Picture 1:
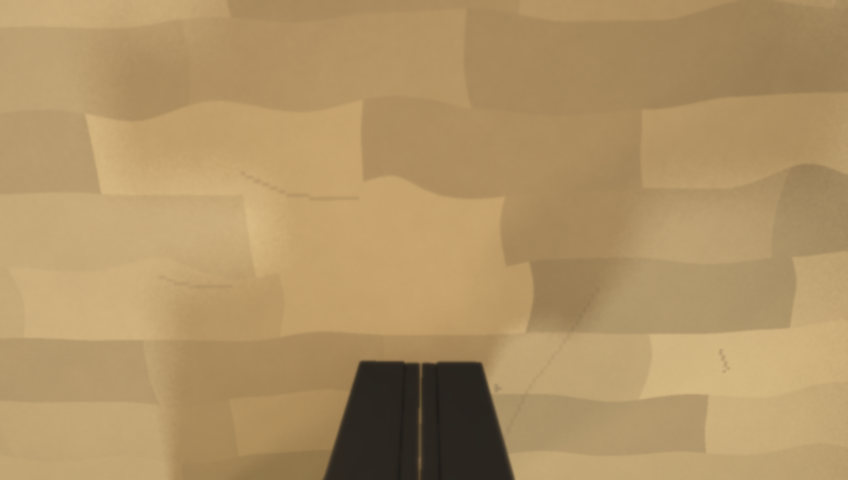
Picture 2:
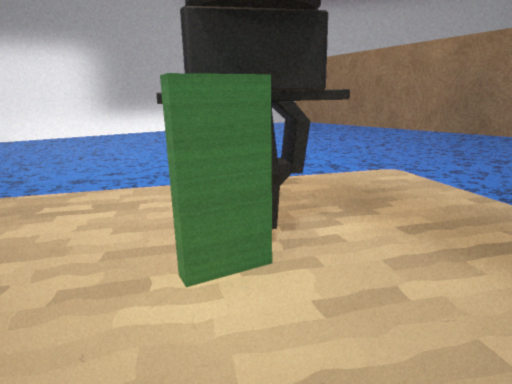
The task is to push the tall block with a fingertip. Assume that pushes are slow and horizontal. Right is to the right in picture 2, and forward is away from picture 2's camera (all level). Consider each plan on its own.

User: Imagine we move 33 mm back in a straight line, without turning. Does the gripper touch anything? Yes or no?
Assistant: Yes

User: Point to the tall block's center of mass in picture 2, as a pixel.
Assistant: (222, 179)

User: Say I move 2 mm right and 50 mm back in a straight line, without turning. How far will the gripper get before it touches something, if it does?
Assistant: About 6 mm

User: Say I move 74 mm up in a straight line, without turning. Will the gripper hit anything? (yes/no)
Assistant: no

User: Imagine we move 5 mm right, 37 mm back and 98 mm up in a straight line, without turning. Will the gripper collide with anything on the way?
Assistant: Yes.
